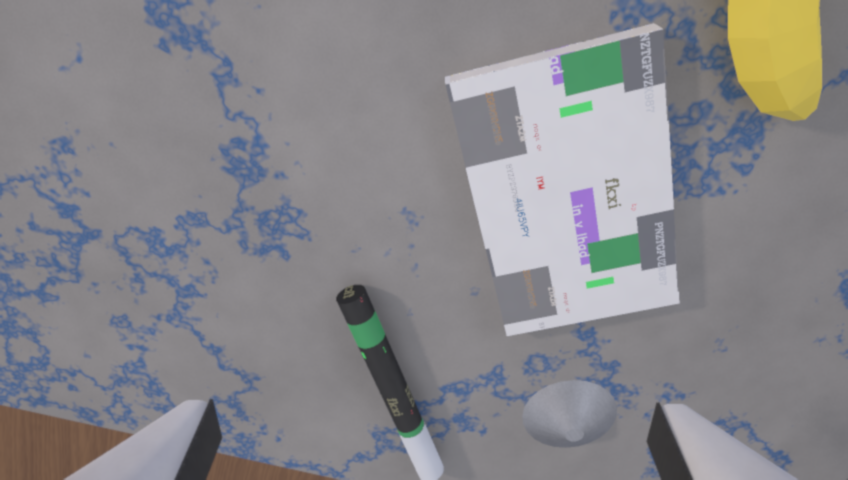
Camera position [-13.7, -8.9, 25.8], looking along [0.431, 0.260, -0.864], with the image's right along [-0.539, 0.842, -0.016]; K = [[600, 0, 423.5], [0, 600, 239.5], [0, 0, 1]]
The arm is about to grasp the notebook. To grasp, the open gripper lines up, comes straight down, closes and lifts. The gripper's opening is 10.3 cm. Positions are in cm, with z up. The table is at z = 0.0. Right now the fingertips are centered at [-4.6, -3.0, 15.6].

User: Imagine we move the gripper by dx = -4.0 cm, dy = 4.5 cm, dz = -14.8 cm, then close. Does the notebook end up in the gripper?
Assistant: Yes.

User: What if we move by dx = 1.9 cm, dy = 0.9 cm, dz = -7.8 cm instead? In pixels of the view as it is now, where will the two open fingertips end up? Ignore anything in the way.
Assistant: [287, 299] and [566, 300]
